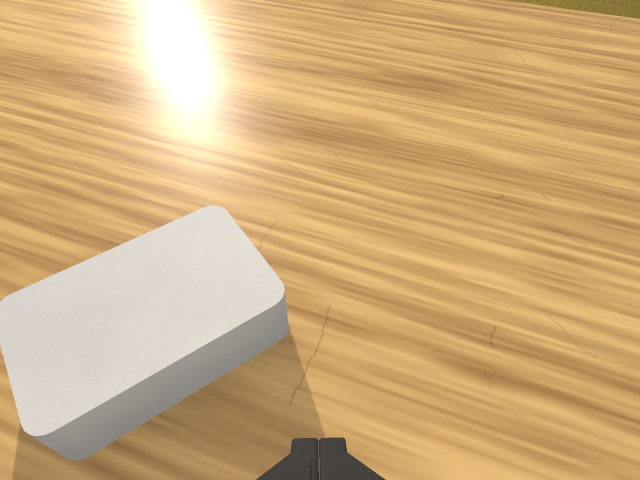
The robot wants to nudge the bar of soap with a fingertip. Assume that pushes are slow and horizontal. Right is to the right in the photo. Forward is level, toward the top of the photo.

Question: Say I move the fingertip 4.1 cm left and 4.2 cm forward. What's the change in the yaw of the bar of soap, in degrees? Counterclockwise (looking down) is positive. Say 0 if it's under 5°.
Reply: 10
